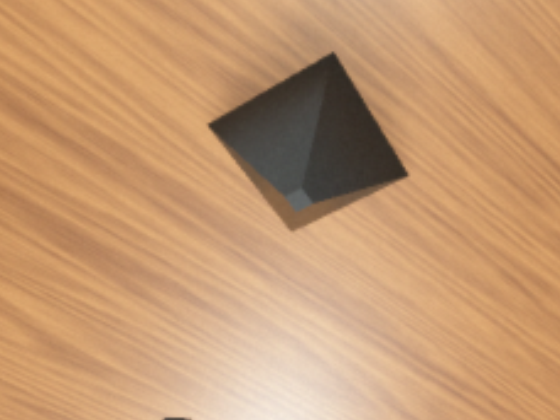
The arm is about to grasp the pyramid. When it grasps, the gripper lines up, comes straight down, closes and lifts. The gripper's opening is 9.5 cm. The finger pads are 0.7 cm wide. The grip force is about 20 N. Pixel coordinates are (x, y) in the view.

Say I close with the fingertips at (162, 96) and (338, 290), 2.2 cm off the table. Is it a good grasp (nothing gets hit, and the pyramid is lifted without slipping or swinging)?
No.
